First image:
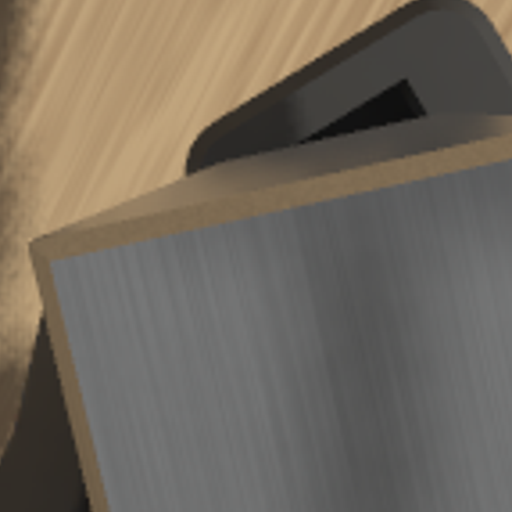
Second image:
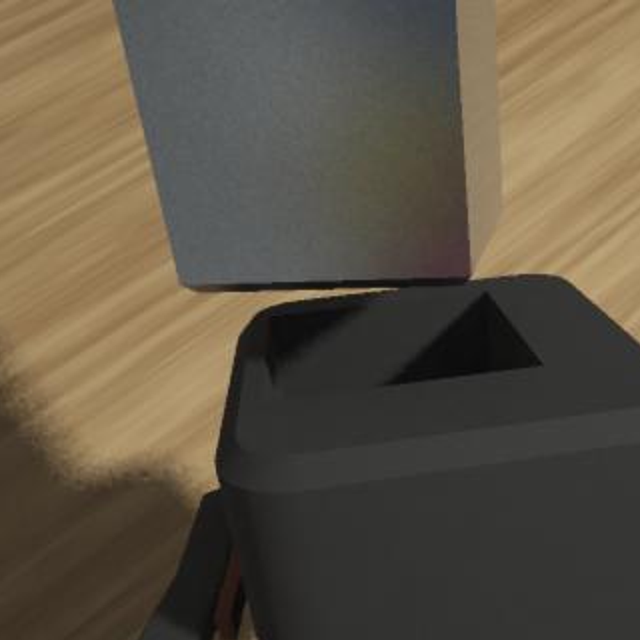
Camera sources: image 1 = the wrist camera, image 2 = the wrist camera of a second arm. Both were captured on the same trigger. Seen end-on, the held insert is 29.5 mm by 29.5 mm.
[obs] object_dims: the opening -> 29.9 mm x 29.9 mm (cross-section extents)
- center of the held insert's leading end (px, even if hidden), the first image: (356, 248)
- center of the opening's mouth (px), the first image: (368, 227)
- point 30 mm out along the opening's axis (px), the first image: (371, 248)
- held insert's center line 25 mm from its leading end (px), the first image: (357, 269)
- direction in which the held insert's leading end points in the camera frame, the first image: [0.00, -0.10, 1.00]
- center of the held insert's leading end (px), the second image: (360, 254)
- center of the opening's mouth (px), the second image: (390, 338)
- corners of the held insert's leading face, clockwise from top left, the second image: (198, 293), (286, 232), (492, 223), (461, 286)
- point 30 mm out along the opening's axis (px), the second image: (359, 58)
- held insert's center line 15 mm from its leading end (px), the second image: (342, 110)
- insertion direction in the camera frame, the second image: [0.07, 0.87, 0.49]
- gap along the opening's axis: 10.4 mm
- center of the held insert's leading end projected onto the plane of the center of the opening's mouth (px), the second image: (371, 342)
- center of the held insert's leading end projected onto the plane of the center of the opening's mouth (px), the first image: (356, 240)
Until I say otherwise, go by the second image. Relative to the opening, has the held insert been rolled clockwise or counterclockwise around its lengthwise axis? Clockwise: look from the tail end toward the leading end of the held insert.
clockwise
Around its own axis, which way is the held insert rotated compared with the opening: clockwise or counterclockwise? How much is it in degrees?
18.6° clockwise
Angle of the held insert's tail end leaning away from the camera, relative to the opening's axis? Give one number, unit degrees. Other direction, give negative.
0.0
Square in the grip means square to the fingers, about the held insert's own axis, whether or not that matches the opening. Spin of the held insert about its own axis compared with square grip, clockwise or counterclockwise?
counterclockwise
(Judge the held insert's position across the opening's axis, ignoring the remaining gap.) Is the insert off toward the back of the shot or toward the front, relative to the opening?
Toward the front
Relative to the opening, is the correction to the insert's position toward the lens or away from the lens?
Away from the lens
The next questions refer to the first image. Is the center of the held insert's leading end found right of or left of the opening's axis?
left
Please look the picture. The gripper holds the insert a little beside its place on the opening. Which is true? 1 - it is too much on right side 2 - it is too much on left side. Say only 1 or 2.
2
